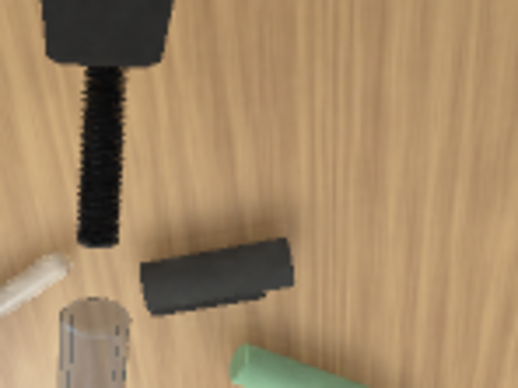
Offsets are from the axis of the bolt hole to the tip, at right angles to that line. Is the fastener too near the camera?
No
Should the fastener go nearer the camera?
Yes
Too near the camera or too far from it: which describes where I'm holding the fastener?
Too far from it.
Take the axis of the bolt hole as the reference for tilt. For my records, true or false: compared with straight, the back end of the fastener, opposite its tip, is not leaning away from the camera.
False
